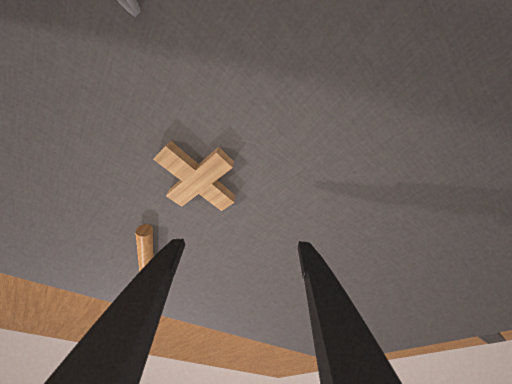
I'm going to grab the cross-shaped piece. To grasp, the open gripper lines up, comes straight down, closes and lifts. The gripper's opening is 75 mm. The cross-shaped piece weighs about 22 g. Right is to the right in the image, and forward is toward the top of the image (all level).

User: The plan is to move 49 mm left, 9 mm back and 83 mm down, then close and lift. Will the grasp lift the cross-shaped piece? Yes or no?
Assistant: Yes

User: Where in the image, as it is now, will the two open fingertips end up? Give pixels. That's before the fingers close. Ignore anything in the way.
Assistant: (163, 178) and (236, 180)

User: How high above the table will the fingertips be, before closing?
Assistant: 7 mm
